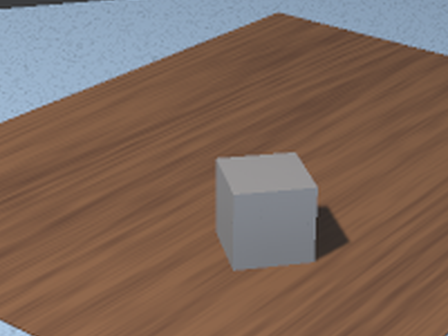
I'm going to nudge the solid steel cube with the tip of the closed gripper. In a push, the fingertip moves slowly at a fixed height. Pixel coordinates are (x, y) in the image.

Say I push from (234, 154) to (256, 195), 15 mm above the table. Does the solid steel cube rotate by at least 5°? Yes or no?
No
